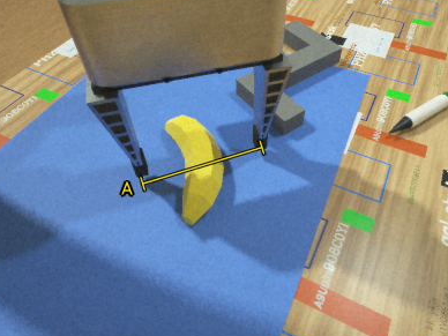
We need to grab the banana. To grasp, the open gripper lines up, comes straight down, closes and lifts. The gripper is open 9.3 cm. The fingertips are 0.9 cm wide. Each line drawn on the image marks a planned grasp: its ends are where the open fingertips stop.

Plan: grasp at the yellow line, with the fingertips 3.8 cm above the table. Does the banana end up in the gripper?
No.
